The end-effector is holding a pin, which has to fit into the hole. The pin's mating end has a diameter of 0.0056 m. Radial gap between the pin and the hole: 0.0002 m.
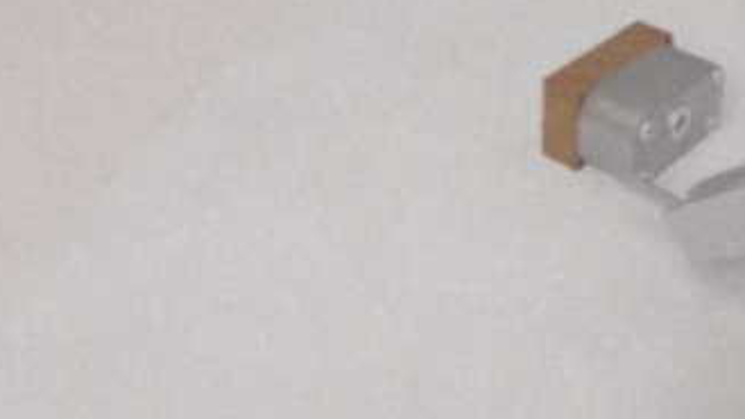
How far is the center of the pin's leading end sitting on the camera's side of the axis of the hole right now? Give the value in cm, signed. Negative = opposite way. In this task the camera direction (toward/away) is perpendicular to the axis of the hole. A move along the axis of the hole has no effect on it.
3.35
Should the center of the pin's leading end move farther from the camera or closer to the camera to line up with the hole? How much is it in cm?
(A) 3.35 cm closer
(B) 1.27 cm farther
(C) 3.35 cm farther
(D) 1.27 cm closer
C
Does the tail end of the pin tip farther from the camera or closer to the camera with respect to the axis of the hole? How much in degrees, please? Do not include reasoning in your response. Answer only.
0°
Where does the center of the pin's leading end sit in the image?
[603, 169]
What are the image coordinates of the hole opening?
[680, 123]
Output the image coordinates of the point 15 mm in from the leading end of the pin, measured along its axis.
[646, 191]
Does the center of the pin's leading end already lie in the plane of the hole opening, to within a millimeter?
Yes
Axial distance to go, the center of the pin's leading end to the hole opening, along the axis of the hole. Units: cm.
0.01 cm
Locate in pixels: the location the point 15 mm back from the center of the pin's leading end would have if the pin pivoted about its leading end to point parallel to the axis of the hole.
[646, 191]
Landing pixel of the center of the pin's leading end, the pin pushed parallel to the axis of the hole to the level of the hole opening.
[603, 169]
